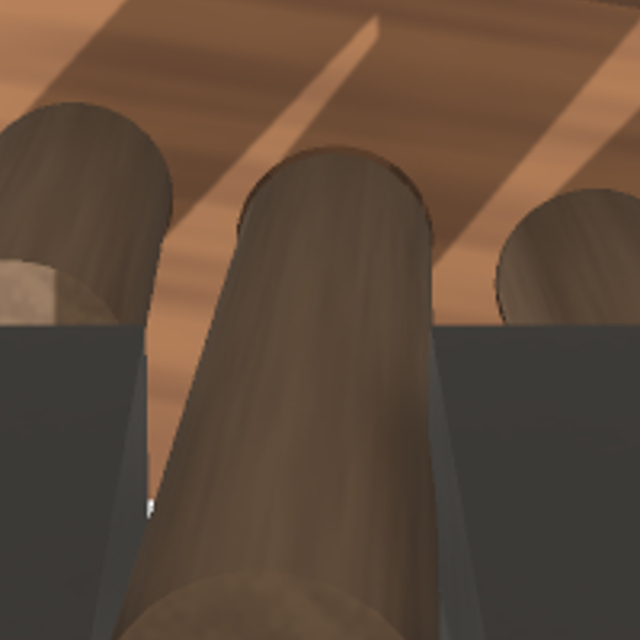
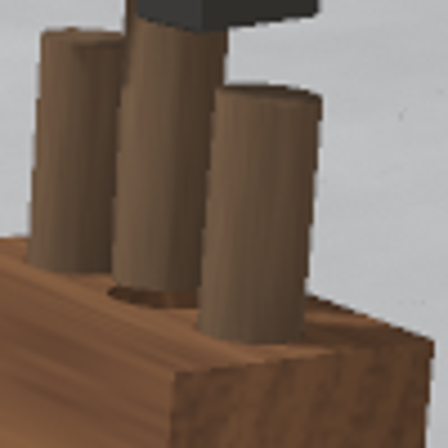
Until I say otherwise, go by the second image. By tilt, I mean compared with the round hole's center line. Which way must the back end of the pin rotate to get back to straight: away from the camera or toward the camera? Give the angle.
Toward the camera, 4°

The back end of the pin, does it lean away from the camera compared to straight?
Yes

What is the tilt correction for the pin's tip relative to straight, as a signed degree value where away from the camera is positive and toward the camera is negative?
+4°
